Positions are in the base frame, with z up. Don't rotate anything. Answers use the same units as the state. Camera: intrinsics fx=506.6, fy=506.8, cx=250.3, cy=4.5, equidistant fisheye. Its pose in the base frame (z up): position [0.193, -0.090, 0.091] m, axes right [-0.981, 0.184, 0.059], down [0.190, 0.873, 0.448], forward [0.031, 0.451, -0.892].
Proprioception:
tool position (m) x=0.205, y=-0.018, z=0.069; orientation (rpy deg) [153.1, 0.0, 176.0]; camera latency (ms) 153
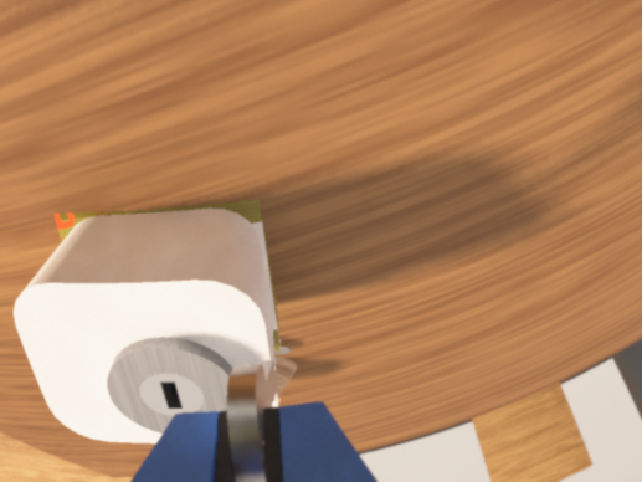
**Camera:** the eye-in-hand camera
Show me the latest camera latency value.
153 ms
